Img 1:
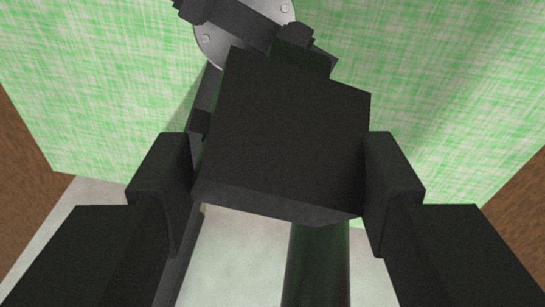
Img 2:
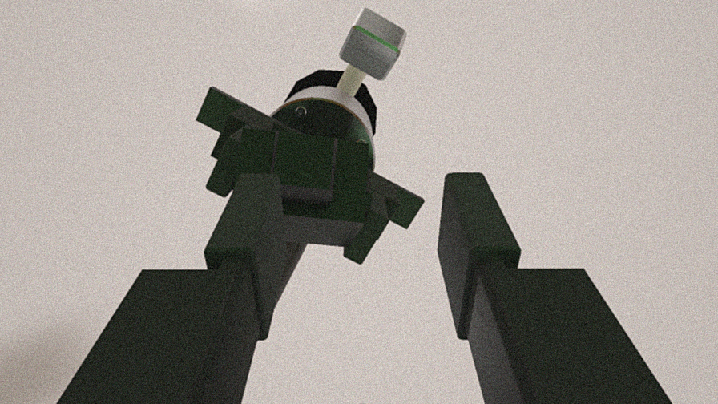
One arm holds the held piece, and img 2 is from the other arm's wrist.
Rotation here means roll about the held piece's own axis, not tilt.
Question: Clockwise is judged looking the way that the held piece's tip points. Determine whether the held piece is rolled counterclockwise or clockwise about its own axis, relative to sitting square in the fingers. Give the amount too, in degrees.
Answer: Clockwise, 19°
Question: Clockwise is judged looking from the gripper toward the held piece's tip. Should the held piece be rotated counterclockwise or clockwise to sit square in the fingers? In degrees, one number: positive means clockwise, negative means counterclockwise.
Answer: -19
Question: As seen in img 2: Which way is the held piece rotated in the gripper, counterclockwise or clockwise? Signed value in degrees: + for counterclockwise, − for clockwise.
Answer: +19
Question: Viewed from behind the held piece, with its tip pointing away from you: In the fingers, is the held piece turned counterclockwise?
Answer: No
